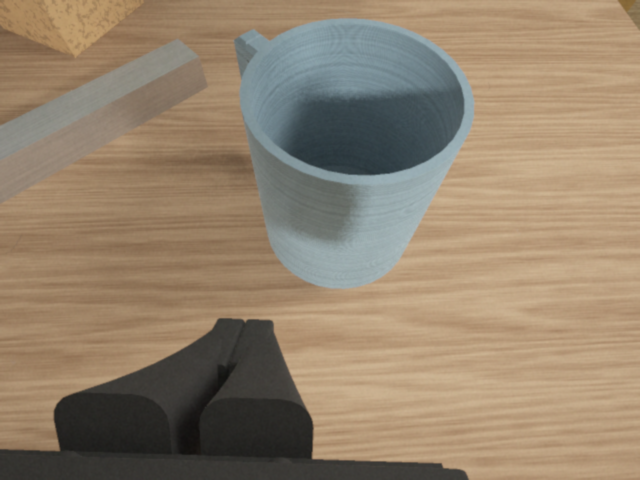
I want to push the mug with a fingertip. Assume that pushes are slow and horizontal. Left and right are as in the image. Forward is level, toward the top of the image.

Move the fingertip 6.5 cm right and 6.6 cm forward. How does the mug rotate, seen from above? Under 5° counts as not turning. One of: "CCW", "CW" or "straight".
CCW

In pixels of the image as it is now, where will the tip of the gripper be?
(419, 174)

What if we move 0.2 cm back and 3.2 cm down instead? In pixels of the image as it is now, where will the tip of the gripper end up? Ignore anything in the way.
(257, 359)

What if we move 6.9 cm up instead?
(177, 235)

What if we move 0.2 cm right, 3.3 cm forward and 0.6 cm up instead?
(258, 236)

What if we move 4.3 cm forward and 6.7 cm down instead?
(272, 283)

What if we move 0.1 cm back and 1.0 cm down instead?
(250, 343)

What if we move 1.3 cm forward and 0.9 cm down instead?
(253, 304)

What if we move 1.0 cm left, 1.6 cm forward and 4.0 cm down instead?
(239, 319)

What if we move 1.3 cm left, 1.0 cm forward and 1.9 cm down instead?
(222, 318)
